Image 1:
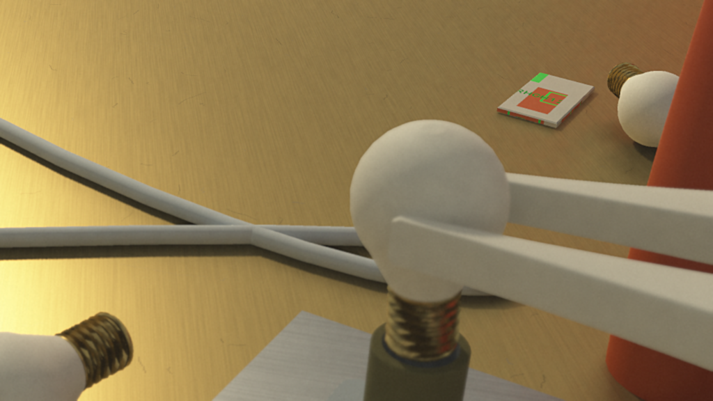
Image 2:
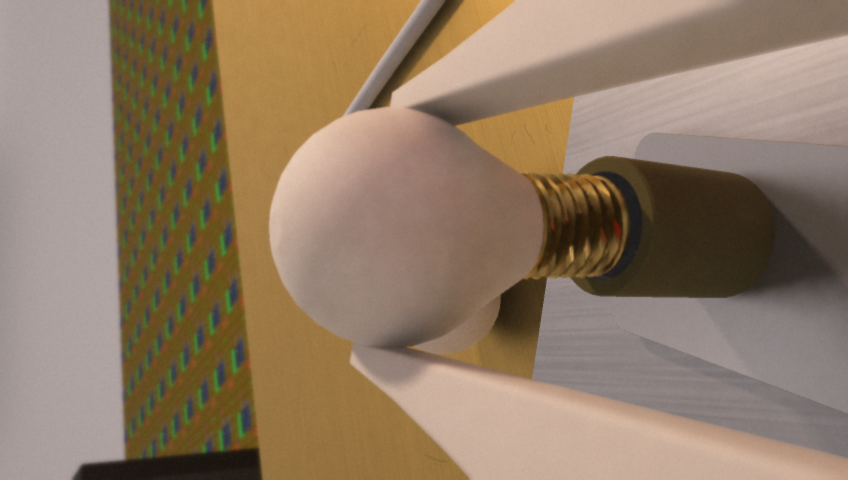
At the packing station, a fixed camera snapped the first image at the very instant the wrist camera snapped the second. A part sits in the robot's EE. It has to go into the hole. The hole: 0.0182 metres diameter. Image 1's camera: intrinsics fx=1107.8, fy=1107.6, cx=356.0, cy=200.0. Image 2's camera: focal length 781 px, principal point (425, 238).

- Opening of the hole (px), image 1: (421, 344)
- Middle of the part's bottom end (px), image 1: (421, 341)
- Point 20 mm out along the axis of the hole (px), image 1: (431, 269)
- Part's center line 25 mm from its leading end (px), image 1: (426, 249)
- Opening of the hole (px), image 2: (601, 226)
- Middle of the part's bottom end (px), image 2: (597, 225)
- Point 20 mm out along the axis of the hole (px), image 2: (503, 218)
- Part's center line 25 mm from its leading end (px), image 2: (466, 227)
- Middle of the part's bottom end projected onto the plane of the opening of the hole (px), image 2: (601, 225)
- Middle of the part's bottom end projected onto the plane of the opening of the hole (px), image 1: (421, 344)
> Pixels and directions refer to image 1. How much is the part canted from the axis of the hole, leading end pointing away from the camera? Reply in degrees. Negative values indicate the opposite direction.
3.2
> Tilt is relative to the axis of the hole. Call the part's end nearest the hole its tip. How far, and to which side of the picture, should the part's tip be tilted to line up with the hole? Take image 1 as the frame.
4.2° to the left
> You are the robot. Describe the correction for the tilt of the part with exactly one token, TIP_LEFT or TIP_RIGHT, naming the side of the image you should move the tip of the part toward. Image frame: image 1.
TIP_LEFT
